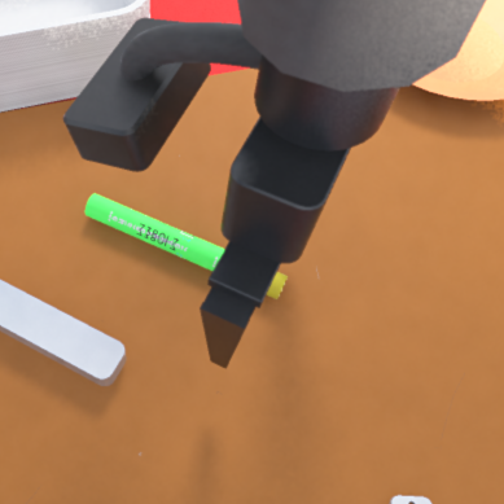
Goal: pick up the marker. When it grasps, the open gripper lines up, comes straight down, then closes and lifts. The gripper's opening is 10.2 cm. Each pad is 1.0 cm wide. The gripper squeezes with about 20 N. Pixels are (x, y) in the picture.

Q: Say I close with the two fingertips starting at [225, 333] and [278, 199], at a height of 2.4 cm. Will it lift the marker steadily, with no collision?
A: No
